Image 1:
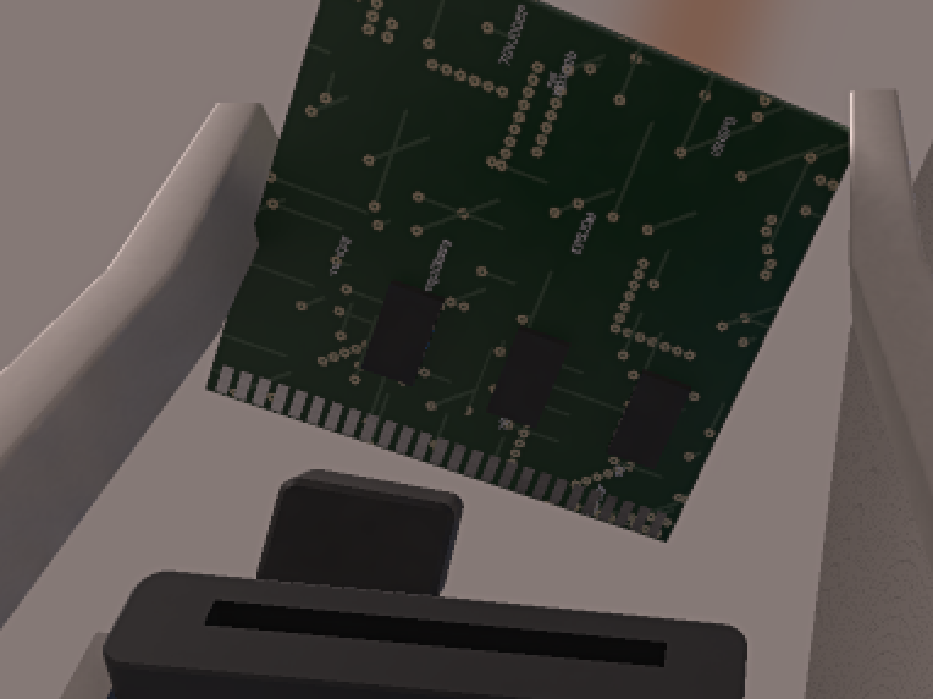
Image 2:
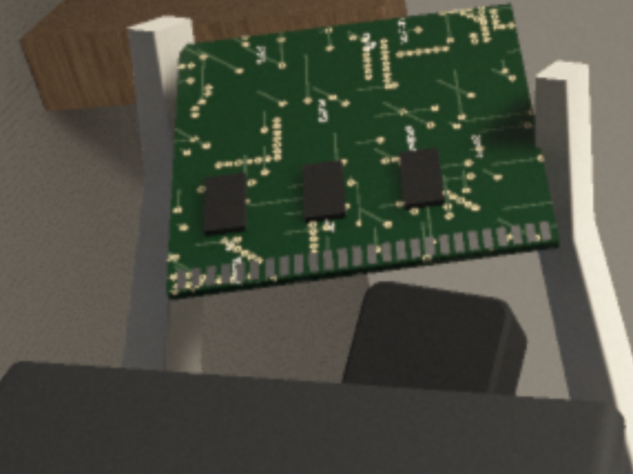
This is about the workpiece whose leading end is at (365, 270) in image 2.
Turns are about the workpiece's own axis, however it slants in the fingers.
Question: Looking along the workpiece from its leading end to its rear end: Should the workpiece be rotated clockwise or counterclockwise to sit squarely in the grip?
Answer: counterclockwise
